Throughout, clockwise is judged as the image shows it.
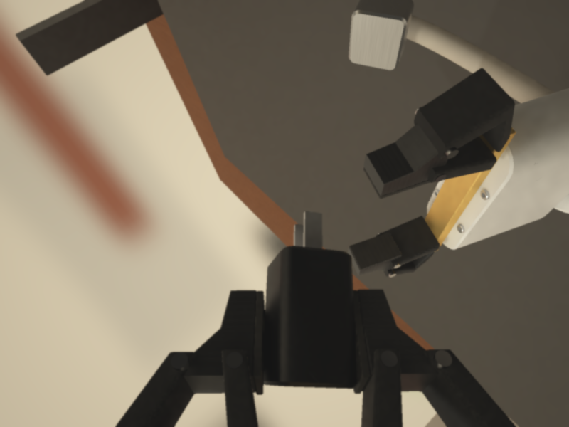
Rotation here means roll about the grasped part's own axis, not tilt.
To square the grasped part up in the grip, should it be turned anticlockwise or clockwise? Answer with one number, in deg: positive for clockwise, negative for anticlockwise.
-14
